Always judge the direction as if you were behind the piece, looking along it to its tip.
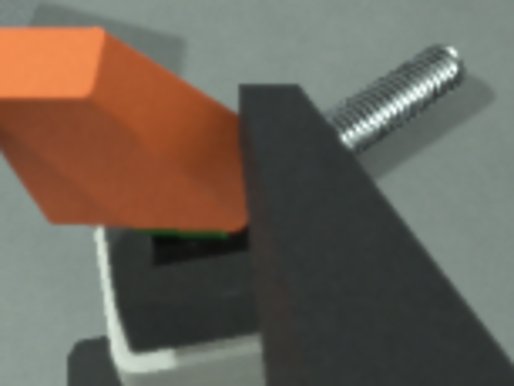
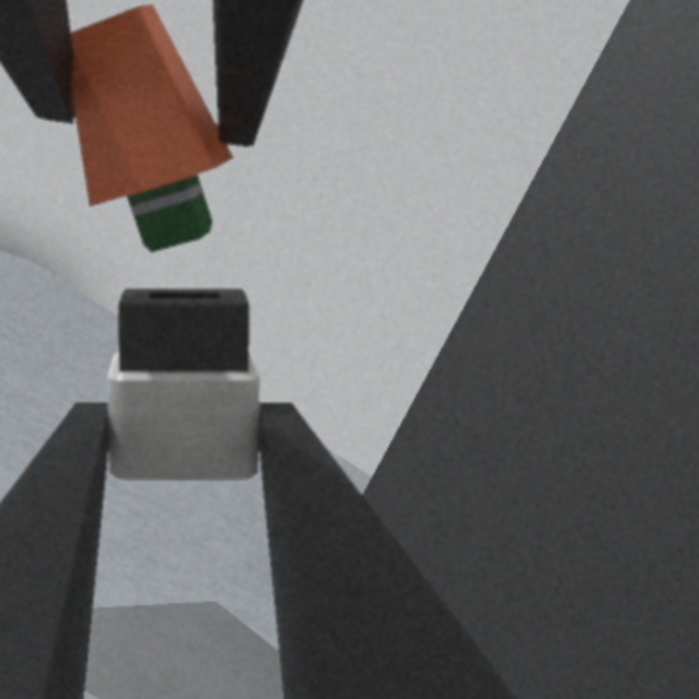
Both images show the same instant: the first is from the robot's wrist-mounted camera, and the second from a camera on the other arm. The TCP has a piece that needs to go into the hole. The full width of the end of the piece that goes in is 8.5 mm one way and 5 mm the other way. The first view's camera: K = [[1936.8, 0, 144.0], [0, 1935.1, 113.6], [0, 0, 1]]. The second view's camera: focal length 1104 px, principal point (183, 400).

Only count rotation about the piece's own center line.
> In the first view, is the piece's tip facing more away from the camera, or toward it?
Away

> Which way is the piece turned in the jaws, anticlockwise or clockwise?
Clockwise

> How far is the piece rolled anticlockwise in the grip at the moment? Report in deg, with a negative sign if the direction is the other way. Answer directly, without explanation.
-14
